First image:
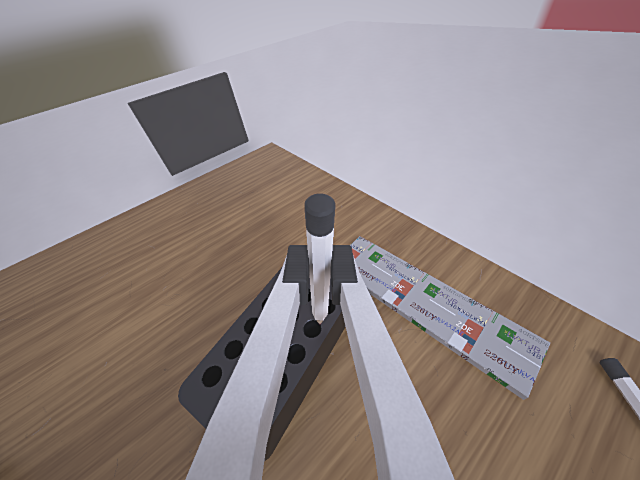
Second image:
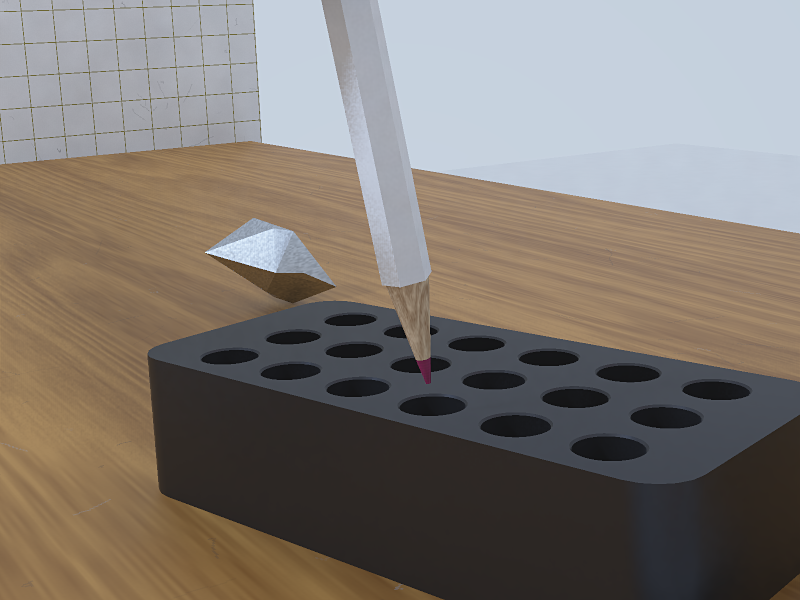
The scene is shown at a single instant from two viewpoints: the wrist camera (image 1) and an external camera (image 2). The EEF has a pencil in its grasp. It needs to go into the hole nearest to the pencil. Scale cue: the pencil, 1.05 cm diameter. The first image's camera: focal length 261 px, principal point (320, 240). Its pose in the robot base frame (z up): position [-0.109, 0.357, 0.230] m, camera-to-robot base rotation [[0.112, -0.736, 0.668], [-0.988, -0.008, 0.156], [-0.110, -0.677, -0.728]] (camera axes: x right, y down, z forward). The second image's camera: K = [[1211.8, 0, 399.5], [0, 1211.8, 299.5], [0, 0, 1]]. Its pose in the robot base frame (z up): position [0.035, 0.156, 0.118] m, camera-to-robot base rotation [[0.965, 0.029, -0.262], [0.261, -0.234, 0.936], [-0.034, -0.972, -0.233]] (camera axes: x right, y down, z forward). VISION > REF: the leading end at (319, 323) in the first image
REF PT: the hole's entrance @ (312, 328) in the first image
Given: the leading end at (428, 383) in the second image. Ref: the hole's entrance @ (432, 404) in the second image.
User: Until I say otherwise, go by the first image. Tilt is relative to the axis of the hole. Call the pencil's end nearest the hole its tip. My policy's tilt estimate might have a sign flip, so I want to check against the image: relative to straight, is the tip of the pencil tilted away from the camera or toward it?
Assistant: The tip is tilted away from the camera.

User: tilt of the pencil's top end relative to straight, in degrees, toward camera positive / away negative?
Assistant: +10°
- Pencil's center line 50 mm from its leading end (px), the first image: (319, 298)
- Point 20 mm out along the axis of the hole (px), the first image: (308, 316)
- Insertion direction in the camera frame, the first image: [0.11, 0.68, 0.73]
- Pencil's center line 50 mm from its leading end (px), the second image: (380, 147)
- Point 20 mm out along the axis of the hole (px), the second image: (429, 313)
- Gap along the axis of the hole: 7 mm
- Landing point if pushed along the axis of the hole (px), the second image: (429, 414)
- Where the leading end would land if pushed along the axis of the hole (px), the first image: (320, 327)

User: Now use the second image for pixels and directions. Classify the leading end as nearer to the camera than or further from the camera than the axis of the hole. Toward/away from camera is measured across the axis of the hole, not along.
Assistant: Nearer

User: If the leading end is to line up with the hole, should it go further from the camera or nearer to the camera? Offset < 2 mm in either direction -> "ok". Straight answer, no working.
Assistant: Further
